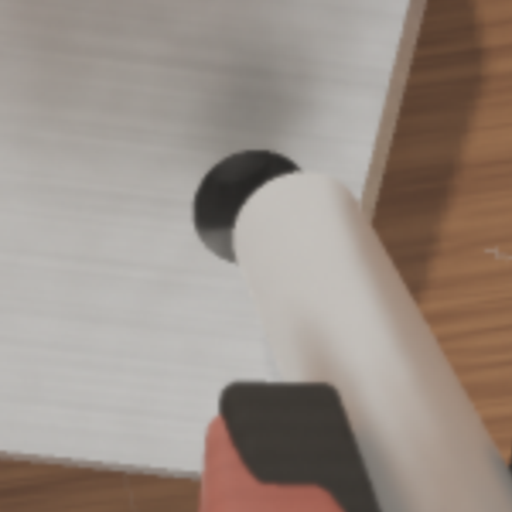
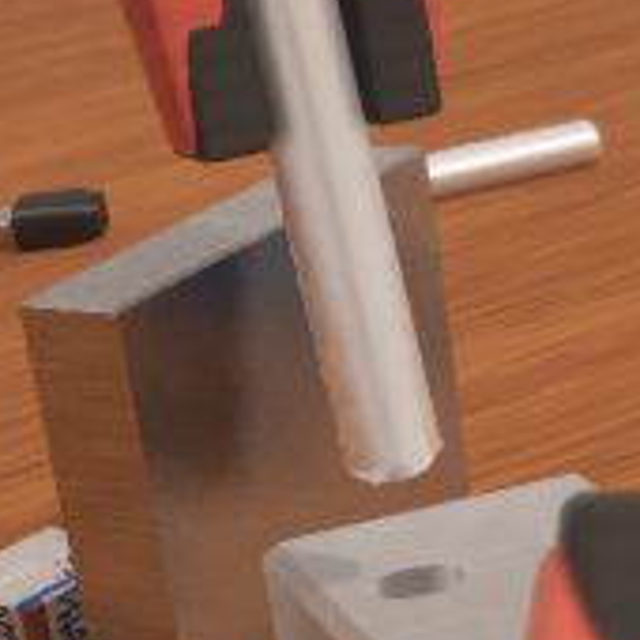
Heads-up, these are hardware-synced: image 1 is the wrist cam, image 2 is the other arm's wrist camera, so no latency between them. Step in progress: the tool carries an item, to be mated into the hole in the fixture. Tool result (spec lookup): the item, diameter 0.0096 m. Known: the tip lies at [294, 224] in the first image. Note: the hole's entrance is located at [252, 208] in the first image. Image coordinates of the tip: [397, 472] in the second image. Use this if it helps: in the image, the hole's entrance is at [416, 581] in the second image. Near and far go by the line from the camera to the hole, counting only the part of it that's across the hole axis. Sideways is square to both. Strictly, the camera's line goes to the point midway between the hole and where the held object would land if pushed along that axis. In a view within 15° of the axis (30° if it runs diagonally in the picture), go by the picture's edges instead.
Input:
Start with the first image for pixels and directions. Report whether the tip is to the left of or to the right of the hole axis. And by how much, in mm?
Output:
Right, 2.5 mm
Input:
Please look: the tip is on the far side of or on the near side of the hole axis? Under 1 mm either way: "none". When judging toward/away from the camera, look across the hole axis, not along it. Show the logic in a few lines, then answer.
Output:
The first image: tip at [294, 224], hole at [252, 208]
The second image: tip at [397, 472], hole at [416, 581]
Let g be the gap along the axis, d the offset away from the first image's camera, and s the offset to the right in the first image
s ≈ 2.5 mm
In the first image it looks 2.1 mm out along the axis: 0.38 g + 0.92 d - 0.02 s = 2.1
In the second image it looks 10.8 mm out along the axis: 0.96 g + 0.22 d - 0.2 s = 10.8
Solving: g = 12.4 mm, d = -2.8 mm
So: Near side
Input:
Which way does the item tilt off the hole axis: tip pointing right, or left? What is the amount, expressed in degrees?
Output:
Left, 2°
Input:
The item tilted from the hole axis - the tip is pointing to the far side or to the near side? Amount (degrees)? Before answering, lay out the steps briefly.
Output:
If it were straight, the item would be seen about 23° from end-on
It's seen about 27° from end-on
Its rear end leans 27 - 23 = 4° to the far side, so its tip points to the near side
So: Near side, 4°
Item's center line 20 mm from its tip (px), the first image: [354, 353]
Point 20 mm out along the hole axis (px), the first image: [286, 311]
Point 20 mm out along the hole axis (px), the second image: [383, 388]
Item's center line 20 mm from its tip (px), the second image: [348, 271]
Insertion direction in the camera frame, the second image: [0.16, 0.92, 0.36]
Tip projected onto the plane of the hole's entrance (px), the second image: [418, 592]
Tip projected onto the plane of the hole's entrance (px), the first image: [272, 166]
